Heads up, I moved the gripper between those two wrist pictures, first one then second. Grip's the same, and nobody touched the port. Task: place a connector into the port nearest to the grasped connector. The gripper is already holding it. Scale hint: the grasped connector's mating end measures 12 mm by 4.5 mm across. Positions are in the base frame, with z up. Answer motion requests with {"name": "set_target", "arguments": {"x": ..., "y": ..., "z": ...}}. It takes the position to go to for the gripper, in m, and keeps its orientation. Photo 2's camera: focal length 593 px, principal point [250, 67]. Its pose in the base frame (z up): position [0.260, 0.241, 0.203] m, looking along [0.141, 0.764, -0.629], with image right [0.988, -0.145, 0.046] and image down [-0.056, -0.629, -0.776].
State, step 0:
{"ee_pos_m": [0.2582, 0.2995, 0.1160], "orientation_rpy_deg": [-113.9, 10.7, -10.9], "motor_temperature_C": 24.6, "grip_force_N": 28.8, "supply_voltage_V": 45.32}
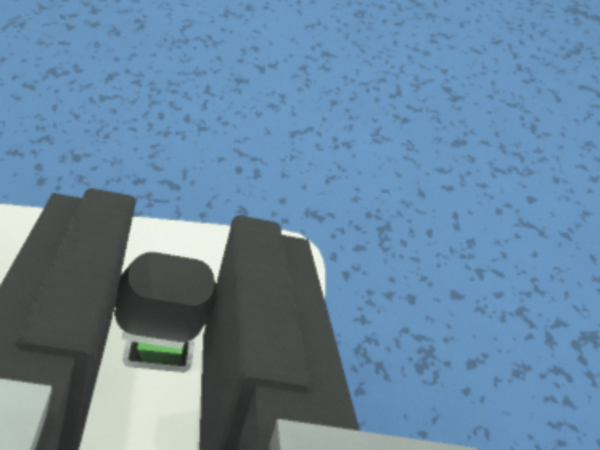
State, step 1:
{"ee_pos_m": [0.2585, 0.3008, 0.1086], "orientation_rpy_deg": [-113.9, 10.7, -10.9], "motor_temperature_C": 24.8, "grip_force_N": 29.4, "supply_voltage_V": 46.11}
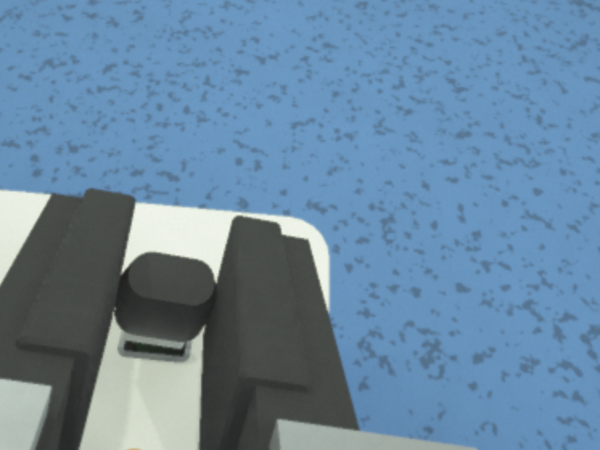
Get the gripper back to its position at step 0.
{"name": "set_target", "arguments": {"x": 0.2582, "y": 0.2995, "z": 0.1160}}
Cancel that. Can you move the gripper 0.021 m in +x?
{"name": "set_target", "arguments": {"x": 0.2795, "y": 0.3008, "z": 0.1086}}
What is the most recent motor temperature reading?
24.8 C
